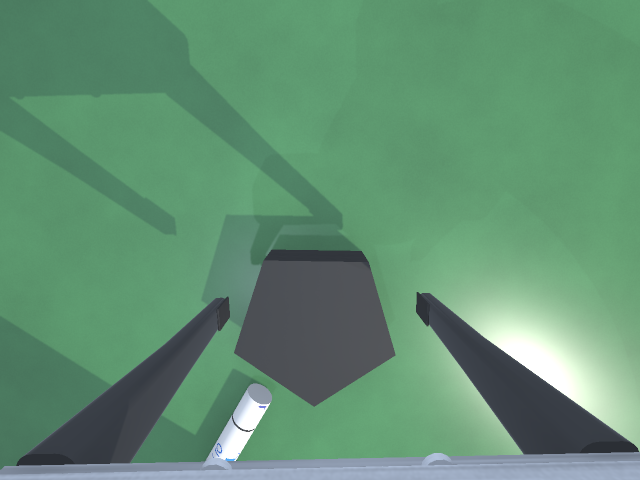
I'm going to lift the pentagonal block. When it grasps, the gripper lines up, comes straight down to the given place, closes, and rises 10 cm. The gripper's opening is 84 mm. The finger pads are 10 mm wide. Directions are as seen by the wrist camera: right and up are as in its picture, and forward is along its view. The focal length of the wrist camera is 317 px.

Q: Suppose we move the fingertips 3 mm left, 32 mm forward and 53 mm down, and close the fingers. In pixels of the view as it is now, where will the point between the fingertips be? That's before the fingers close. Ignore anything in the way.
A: [317, 388]

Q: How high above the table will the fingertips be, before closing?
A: 19 mm

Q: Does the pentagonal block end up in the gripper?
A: No.

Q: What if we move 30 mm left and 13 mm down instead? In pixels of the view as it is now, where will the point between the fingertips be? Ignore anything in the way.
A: [256, 332]

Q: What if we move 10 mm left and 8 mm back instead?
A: [299, 308]

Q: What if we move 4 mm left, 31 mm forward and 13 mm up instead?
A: [314, 270]

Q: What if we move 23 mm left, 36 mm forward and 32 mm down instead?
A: [280, 348]
